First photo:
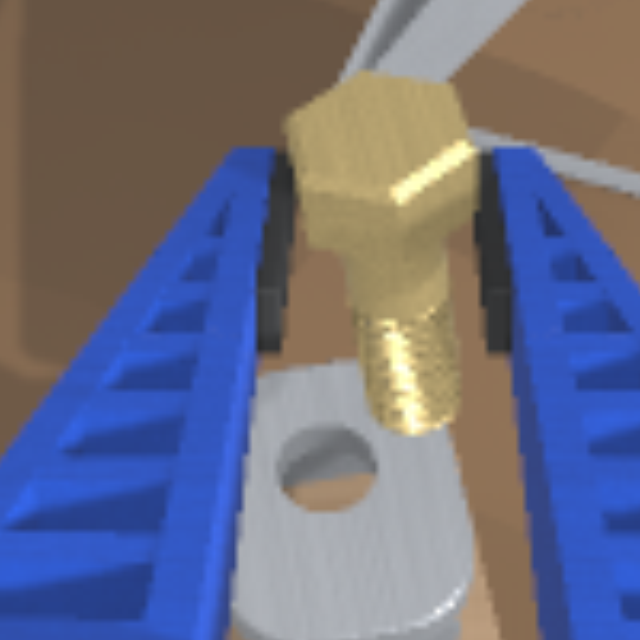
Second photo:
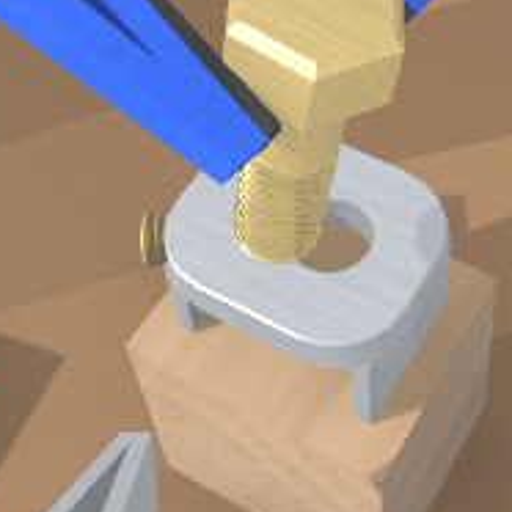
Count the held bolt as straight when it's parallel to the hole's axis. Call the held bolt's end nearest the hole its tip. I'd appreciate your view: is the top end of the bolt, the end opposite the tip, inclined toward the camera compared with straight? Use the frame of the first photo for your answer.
No
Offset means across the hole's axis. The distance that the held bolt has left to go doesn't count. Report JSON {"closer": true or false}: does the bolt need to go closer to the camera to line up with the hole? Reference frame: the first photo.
{"closer": true}
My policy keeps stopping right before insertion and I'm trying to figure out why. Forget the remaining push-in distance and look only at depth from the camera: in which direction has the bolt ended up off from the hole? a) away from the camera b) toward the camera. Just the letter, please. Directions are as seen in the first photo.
a
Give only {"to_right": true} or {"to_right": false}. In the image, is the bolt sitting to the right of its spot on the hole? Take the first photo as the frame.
{"to_right": true}
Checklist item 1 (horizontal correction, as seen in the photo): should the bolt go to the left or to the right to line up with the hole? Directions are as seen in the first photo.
Left
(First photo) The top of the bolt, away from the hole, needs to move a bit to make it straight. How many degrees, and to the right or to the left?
6° to the right
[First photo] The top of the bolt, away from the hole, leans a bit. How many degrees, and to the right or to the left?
6° to the left
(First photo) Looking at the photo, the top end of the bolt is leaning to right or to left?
left
